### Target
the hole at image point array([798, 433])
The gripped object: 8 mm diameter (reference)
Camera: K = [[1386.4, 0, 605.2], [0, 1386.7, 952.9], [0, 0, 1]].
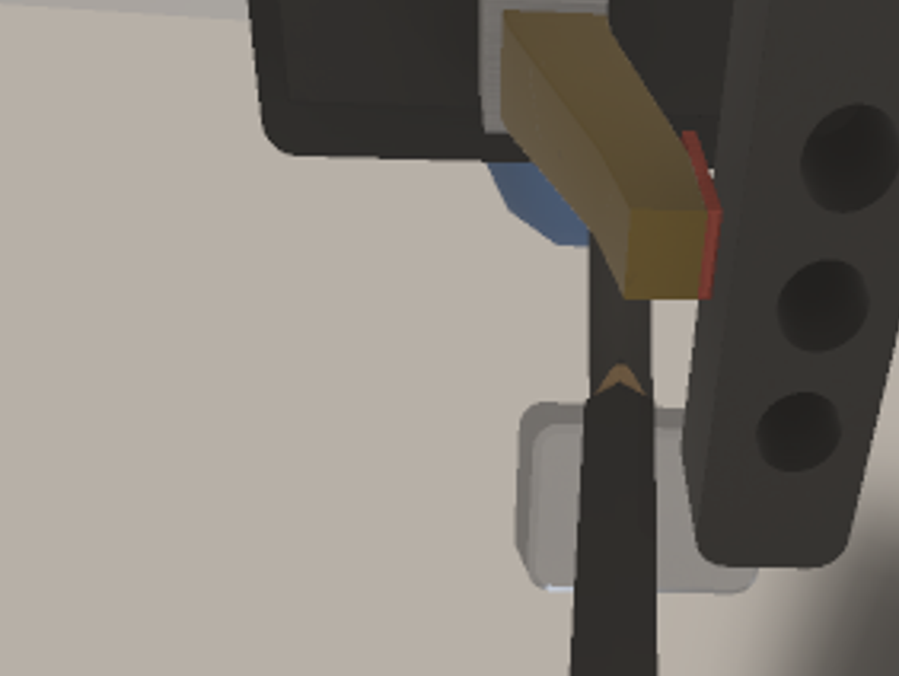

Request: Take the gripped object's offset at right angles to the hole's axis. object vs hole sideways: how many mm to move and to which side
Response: 17.8 mm, right

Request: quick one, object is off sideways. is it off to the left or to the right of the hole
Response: to the left

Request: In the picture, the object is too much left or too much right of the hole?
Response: Too much left

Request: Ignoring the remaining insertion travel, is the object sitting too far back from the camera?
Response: No.

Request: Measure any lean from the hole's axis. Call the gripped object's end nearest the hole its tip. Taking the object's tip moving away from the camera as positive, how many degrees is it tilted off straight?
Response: 2°

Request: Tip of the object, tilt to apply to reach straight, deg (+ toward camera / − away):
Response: 2°

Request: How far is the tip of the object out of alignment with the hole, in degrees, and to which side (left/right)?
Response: 4 degrees, right

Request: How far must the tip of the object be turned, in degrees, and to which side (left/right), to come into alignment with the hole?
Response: 4 degrees, left

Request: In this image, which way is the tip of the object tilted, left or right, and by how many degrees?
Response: Right, 4 degrees
